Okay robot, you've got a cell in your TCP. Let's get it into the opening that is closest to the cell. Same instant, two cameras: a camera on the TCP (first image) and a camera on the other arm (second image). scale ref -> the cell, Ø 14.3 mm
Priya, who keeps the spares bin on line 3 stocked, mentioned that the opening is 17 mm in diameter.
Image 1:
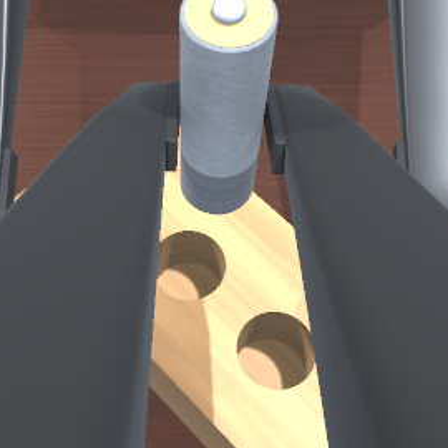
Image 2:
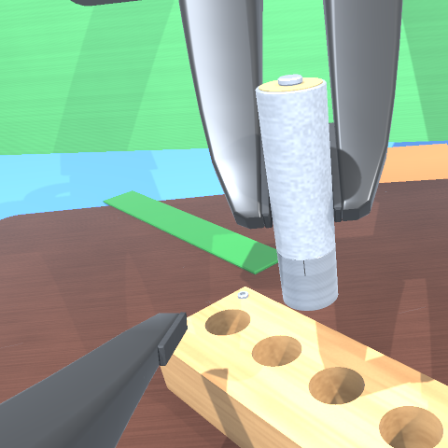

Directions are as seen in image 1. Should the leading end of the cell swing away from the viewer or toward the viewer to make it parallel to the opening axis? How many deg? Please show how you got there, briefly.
If it were straight, the cell would be seen about 30° from end-on
It's seen about 30° from end-on
Its upper end leans 30 - 30 = 0°
Final answer: 0°
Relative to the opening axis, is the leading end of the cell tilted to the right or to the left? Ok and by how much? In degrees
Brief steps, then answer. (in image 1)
Leading end at [216, 182]
50 mm back along its center line: [228, 12]
If it were straight, that would be at [228, 12]
The difference has a component of 0.0 px to the right
At about 6.92 px/mm, that's 0.0 / 6.92 = 0.0 mm
Its upper end leans asin(0.0 / 50) = 0° that way
Final answer: 0°
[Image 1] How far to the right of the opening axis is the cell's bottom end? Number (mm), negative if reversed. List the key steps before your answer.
Leading end at [216, 182], opening at [188, 264]
Gap along the axis ≈ 33.4 mm
Pushed straight in, it lands at [211, 255]
Its miss has a component of 22.6 px to the right
Scale that way ≈ 4.41 px/mm
Offset = 22.6 / 4.41 = 5.1 mm
Final answer: +5.1
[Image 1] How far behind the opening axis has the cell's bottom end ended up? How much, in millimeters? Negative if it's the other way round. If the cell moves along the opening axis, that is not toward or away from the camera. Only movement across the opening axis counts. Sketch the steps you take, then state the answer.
Image 1: leading end at [216, 182], opening at [188, 264]
Image 2: leading end at [310, 296], opening at [336, 385]
Let g be the gap along the axis, d the offset away from image 1's camera, and s the offset to the right in image 1
s ≈ 5.1 mm
In image 1 it looks 15.8 mm out along the axis: 0.41 g + 0.91 d - 0.03 s = 15.8
In image 2 it looks 23.2 mm out along the axis: 0.74 g - 0.67 d + 0.02 s = 23.2
Solving: g = 33.4 mm, d = 2.5 mm
Final answer: +2.5
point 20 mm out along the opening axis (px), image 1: [189, 224]
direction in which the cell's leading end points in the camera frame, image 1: [0.00, 0.55, 0.83]
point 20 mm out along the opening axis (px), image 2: [333, 331]
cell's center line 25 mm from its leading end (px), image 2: [301, 204]
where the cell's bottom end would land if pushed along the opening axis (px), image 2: [319, 391]
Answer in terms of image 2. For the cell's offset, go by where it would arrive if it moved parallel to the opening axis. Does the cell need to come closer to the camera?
No.
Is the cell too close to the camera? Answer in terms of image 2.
Yes.
